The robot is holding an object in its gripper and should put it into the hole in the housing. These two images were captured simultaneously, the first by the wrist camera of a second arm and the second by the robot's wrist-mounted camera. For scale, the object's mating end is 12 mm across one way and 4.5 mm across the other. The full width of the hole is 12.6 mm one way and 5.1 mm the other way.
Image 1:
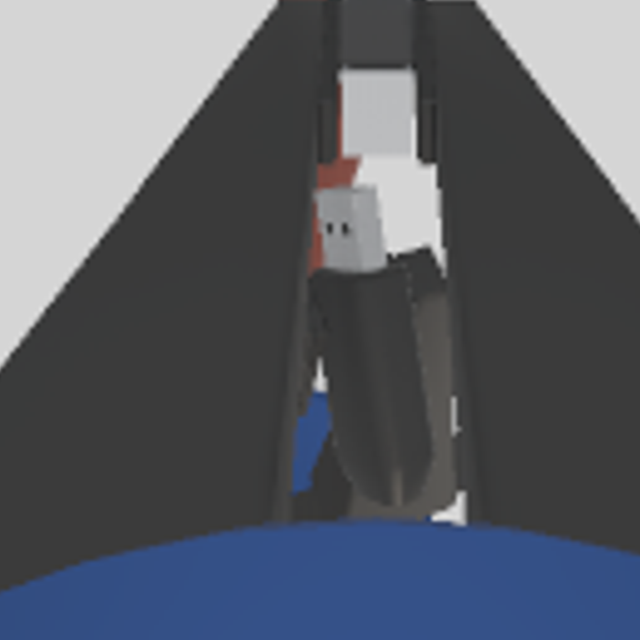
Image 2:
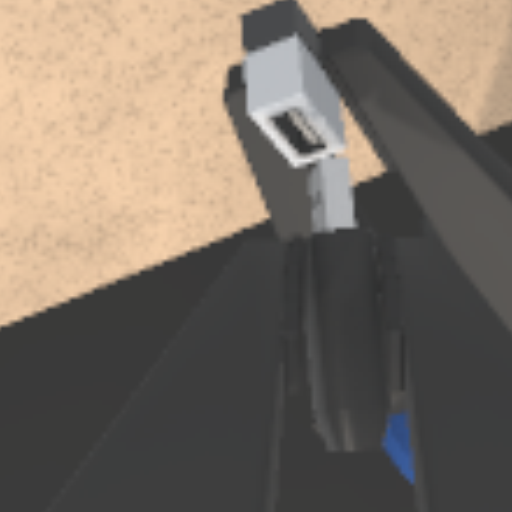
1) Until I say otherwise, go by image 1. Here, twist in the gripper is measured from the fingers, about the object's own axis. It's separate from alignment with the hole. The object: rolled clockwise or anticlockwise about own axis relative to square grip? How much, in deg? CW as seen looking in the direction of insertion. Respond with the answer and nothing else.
11° clockwise
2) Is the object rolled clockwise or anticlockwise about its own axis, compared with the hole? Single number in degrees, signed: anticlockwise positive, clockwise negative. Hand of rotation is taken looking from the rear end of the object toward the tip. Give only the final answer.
-32
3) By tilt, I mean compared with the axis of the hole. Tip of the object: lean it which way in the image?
Right
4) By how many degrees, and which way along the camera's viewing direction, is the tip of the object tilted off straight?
21° away from the camera
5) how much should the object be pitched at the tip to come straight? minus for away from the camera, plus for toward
+21°
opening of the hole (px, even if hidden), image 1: (377, 133)
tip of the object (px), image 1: (344, 188)
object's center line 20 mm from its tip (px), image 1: (364, 321)
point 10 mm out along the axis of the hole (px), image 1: (377, 194)
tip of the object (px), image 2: (327, 165)
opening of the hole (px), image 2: (299, 133)
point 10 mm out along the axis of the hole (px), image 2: (304, 181)
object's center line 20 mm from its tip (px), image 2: (339, 289)
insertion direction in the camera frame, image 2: [-0.10, -0.82, 0.57]
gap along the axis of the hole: 10 mm
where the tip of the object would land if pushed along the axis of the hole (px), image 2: (322, 118)
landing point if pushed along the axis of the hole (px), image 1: (344, 129)
